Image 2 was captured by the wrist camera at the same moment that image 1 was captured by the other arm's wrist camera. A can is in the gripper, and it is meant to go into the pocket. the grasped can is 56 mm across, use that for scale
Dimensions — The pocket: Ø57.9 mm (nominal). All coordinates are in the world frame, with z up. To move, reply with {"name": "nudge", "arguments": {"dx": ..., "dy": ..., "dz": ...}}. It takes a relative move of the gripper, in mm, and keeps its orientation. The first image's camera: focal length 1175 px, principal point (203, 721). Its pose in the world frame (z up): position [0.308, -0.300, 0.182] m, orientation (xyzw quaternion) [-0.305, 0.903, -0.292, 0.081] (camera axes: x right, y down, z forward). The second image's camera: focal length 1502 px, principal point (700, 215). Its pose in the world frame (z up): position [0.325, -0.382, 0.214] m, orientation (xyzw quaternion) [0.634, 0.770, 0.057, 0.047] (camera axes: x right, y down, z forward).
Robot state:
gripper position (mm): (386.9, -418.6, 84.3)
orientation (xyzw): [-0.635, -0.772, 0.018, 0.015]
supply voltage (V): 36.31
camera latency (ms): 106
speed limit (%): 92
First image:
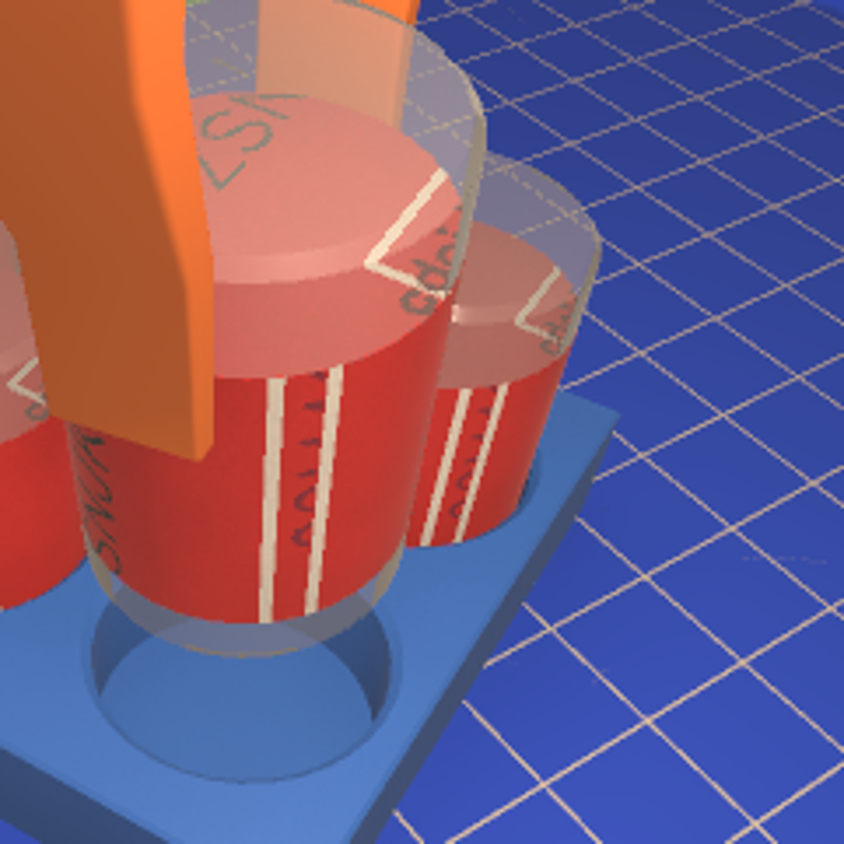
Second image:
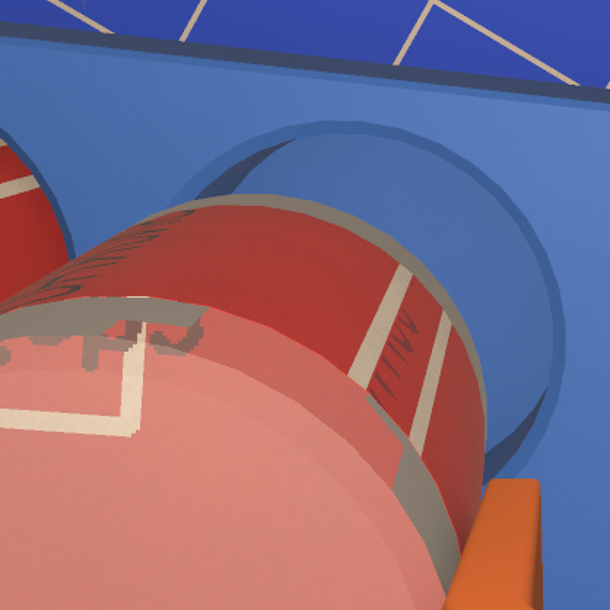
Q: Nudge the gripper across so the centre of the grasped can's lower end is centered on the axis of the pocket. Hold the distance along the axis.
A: {"name": "nudge", "arguments": {"dx": -4.4, "dy": 4.1, "dz": 0.0}}
